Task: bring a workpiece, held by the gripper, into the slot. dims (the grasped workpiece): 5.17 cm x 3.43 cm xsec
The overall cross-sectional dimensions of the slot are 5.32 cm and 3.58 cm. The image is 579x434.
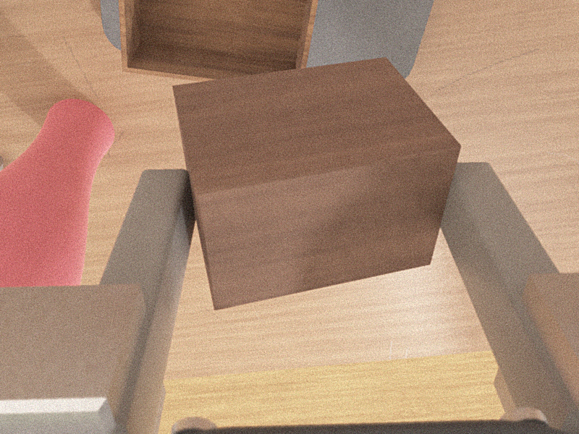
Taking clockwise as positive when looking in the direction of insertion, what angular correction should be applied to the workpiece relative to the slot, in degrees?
9.1°

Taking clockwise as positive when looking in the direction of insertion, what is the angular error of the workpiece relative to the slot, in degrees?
-9.1°

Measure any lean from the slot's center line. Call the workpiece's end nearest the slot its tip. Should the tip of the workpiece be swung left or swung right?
It should be swung right.

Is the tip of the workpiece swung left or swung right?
It's swung left.

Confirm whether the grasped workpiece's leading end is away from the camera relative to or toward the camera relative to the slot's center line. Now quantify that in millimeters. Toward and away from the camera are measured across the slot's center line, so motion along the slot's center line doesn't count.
Away, 10.7 mm

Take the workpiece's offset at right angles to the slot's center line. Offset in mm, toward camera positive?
-10.7 mm

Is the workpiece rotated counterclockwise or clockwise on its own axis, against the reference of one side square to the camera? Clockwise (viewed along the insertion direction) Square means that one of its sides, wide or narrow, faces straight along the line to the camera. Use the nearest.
Clockwise

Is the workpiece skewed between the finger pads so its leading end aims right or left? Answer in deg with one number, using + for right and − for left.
-13.5

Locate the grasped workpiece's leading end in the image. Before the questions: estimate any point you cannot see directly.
[283, 130]

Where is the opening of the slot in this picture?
[217, 23]

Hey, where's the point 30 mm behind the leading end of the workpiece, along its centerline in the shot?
[317, 206]

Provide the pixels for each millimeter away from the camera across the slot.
3.4

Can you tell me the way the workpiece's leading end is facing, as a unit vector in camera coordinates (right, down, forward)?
[-0.26, -0.66, 0.71]

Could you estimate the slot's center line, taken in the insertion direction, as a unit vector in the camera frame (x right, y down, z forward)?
[-0.01, -0.65, 0.76]

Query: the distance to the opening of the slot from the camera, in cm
16.9 cm

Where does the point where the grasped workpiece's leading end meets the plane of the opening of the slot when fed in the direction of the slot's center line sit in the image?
[283, 66]

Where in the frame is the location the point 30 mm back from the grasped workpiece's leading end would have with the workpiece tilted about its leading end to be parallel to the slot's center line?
[283, 204]

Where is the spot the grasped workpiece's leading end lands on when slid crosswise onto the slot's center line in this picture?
[202, 82]
